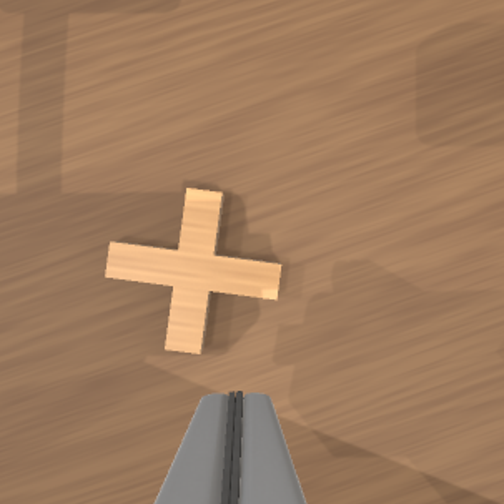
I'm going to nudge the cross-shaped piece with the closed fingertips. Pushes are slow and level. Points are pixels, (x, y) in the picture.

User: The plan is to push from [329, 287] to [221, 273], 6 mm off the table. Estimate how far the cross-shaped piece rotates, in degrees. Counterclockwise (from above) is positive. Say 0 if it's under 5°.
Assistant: 0
